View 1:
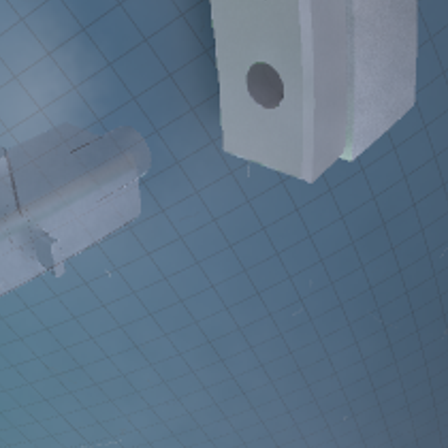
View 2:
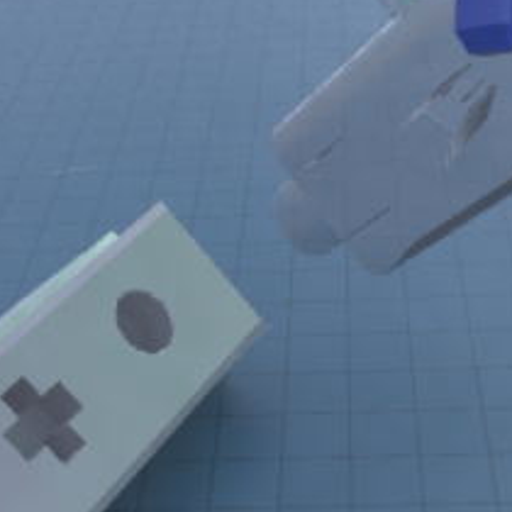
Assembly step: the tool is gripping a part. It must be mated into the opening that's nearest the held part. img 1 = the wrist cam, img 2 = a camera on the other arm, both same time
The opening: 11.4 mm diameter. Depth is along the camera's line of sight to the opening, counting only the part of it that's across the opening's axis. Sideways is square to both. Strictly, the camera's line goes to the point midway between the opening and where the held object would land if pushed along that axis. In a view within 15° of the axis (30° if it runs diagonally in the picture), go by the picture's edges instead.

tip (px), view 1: (133,149)
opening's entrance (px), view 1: (264,85)
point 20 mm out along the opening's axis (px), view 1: (214,117)
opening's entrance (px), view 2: (145,321)
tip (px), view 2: (304,220)
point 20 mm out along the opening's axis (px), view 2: (208,270)
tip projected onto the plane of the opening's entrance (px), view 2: (150,338)
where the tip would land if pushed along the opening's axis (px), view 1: (255,76)
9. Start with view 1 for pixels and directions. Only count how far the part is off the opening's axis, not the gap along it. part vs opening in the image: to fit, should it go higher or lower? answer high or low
low
